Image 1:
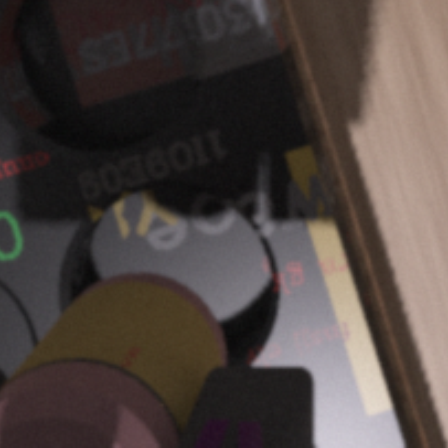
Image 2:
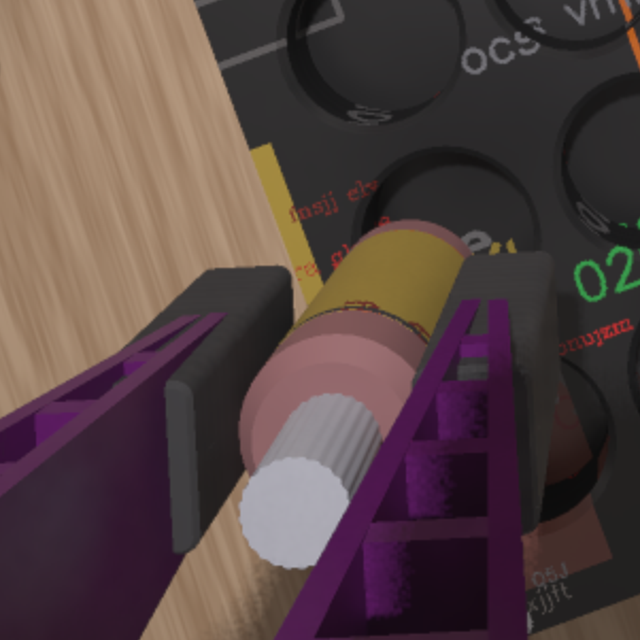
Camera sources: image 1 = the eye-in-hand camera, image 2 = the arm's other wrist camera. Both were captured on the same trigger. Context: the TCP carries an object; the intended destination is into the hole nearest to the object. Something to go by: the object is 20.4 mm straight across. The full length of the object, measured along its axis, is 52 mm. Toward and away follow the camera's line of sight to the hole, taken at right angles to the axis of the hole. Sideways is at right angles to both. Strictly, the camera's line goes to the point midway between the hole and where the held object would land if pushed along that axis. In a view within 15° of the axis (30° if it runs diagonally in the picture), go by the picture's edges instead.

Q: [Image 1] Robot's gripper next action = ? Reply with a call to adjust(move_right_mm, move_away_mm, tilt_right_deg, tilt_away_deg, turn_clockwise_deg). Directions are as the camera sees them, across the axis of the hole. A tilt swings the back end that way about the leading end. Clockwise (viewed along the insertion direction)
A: adjust(-1.1, -0.4, 0, 0, 0)

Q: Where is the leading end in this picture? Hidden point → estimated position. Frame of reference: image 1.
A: (142, 353)

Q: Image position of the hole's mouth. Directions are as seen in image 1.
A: (169, 291)

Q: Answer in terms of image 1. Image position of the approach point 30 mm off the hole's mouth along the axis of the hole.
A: (120, 370)

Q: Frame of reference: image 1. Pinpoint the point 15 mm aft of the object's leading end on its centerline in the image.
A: (114, 401)

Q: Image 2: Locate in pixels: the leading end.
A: (413, 288)

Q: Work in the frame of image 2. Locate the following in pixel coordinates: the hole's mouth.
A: (446, 241)

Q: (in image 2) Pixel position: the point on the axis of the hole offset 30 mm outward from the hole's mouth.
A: (407, 319)

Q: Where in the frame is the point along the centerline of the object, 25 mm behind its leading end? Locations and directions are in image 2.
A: (369, 372)

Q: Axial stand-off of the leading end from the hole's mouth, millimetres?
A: 21.9 mm

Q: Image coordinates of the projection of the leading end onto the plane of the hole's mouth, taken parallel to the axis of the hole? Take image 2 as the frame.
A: (441, 235)

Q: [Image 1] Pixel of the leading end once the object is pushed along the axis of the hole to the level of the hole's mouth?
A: (174, 297)

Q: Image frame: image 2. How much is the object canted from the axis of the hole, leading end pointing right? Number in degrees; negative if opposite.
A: +0.2
